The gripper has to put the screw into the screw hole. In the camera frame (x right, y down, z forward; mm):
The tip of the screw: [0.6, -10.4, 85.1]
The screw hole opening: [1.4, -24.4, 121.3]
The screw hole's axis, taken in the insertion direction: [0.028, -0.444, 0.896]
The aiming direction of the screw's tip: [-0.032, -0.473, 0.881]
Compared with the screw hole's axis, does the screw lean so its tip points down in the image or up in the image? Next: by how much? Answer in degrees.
2 deg up
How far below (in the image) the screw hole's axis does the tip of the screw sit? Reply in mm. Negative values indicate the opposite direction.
-3.5
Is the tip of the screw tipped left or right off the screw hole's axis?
Left
